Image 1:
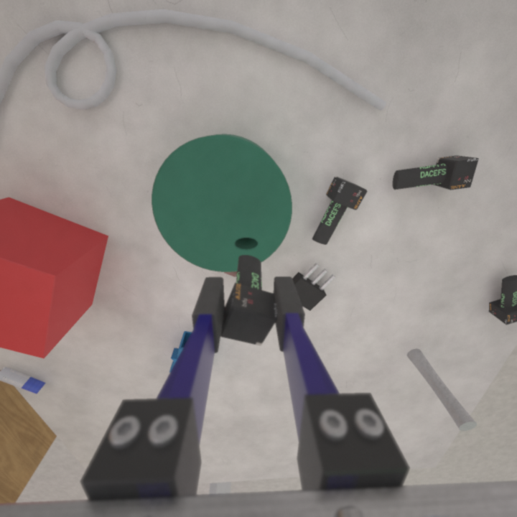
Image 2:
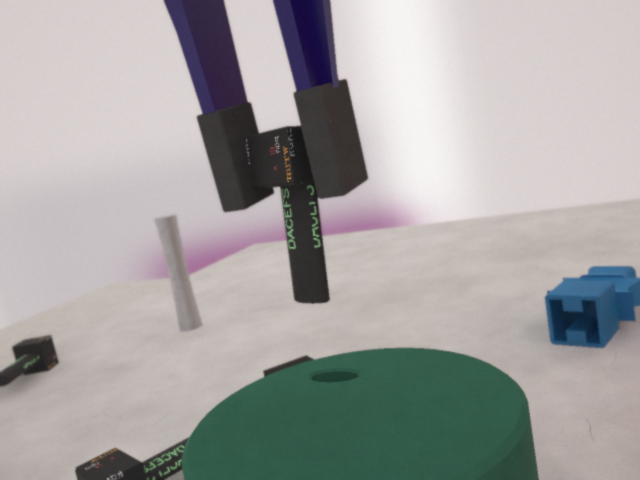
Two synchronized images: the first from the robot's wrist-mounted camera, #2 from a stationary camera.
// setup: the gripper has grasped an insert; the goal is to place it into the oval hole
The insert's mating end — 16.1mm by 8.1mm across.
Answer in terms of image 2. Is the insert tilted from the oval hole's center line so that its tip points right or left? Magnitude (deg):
left, 4.1°

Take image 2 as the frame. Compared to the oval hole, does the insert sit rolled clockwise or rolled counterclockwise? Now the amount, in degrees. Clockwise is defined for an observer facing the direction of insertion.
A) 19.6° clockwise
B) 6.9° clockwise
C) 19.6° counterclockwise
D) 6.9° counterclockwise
A

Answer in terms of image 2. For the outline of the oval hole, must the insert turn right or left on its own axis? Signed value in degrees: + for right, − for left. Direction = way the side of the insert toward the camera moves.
19.6

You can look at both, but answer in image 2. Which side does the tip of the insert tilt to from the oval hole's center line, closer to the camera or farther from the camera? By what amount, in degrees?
closer, 4.4°

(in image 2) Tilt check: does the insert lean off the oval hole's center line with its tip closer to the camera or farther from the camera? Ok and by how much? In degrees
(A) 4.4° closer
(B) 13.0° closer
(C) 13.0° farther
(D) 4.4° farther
A

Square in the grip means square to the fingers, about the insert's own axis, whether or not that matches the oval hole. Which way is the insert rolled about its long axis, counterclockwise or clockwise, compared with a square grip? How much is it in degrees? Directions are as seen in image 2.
clockwise, 19.5°

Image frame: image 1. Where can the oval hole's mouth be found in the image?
(246,244)

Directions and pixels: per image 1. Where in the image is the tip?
(249,260)

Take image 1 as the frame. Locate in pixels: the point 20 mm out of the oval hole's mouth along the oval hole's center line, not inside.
(246,256)

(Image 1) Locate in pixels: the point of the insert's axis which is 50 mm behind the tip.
(248,316)

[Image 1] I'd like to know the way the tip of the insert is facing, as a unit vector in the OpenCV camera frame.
[-0.01, -0.56, 0.83]

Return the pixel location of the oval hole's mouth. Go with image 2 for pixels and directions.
(334,374)

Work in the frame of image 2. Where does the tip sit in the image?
(311,301)

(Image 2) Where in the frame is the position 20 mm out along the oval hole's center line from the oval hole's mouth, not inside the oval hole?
(323,320)

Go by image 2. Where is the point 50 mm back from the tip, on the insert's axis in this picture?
(294,154)

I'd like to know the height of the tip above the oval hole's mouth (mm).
27.2 mm

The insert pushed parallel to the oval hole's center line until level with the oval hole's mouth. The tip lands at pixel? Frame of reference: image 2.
(326,375)

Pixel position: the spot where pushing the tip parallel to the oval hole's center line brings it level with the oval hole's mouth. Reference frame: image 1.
(249,243)

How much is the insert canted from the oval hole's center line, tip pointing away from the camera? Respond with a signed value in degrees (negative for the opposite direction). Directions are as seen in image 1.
-5.9

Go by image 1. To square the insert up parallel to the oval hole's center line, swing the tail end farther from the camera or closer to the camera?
closer
